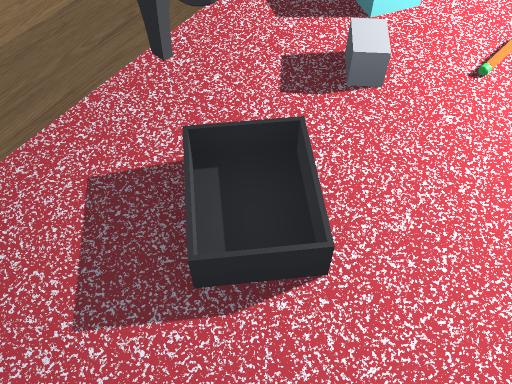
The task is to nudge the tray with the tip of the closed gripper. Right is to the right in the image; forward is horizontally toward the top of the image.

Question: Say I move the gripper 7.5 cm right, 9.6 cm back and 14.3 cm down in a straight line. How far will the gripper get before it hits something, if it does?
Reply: All the way
